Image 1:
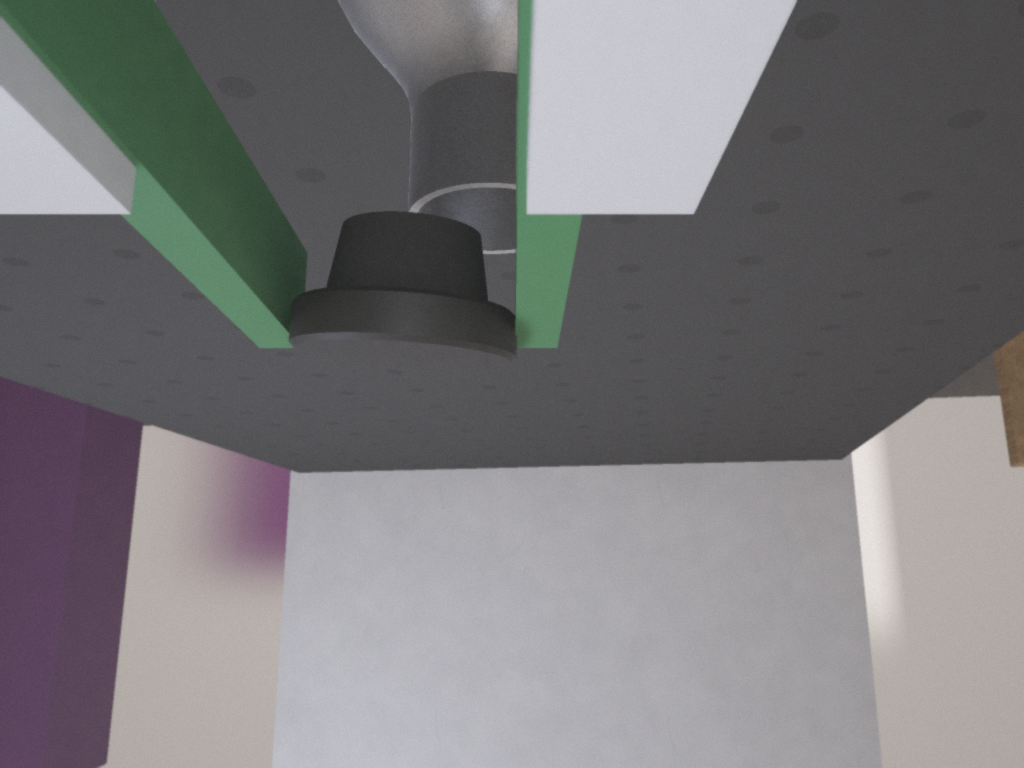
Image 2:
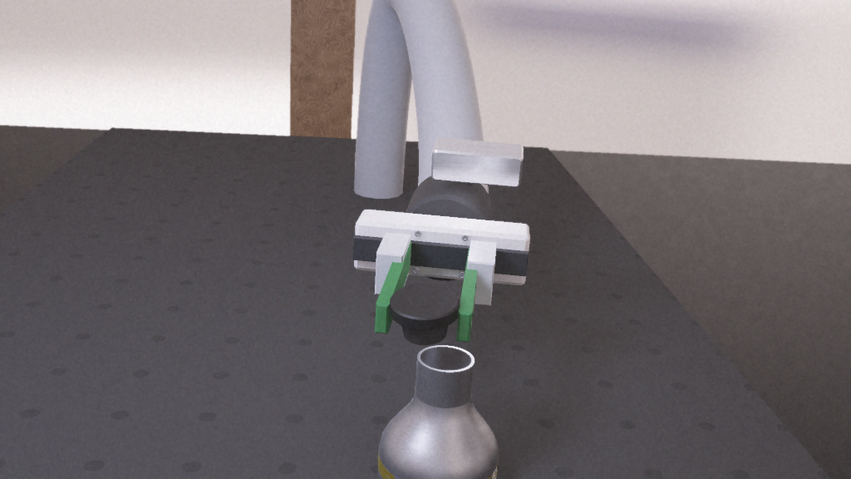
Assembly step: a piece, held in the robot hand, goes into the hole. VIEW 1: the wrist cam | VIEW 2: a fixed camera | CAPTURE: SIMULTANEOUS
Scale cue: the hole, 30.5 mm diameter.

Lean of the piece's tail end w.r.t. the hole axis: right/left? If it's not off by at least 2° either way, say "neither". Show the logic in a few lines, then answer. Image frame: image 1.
Leading end at [412, 232]
20 mm back along its center line: [405, 337]
If it were straight, that would be at [409, 334]
The difference has a component of 4.8 px left
At about 5.46 px/mm, that's 4.8 / 5.46 = 0.9 mm
Its tail end leans asin(0.9 / 20) = 3° that way, so its leading end points right
Answer: Left
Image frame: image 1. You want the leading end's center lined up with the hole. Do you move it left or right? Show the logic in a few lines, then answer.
Leading end at [412, 232], hole at [491, 221]
Gap along the axis ≈ 8.4 mm
Pushed straight in, it lands at [413, 191]
Its miss has a component of 77.7 px left
Scale that way ≈ 5.05 px/mm
Offset = 77.7 / 5.05 = 15.4 mm
Answer: Right
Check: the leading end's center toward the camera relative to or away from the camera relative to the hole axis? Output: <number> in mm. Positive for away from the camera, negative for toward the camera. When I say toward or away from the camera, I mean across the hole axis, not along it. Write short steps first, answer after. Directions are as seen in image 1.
Image 1: leading end at [412, 232], hole at [491, 221]
Image 2: leading end at [425, 333], hole at [445, 358]
Let g be the gap along the axis, d the offset away from image 1's camera, and s the offset to the right in image 1
s ≈ -15.4 mm
In image 1 it looks 2.2 mm out along the axis: 0.91 g + 0.42 d + 0.02 s = 2.2
In image 2 it looks 13.9 mm out along the axis: 0.89 g - 0.45 d - 0.05 s = 13.9
Solving: g = 8.5 mm, d = -12.4 mm
Answer: -12.4
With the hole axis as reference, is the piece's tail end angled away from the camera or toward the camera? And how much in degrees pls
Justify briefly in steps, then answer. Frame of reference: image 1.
If it were straight, the piece would be seen about 66° from end-on
It's seen about 74° from end-on
Its tail end leans 74 - 66 = 8° away from the camera, so its leading end points toward the camera
Answer: 8° away
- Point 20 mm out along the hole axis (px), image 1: [490, 313]
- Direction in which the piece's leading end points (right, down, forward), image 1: [0.05, -0.99, 0.10]
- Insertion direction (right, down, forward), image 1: [0.00, -0.97, 0.24]
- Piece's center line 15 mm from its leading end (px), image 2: [424, 312]
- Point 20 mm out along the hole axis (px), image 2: [448, 327]
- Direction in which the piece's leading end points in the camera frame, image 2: [0.01, 0.89, 0.45]
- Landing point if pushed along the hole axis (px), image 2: [424, 345]
